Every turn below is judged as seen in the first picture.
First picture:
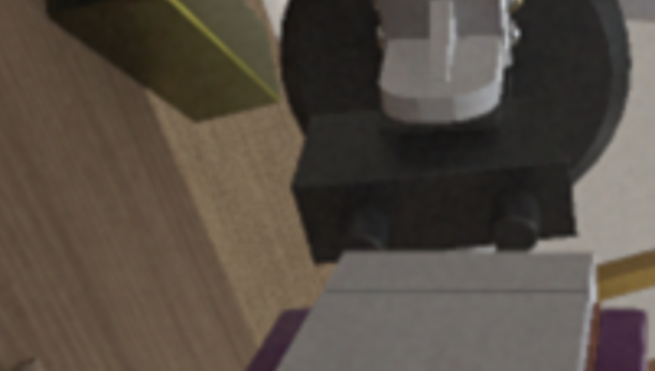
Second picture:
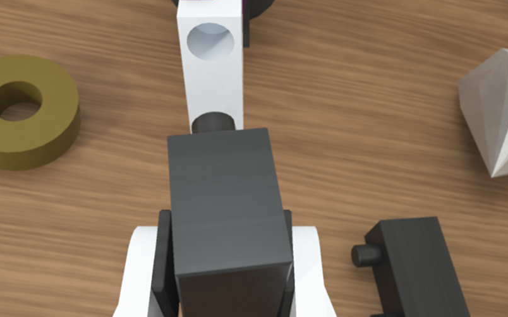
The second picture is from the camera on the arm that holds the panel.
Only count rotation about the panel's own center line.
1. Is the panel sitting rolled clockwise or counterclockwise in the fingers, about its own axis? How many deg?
counterclockwise, 3 degrees

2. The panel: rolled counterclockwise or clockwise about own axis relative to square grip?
counterclockwise
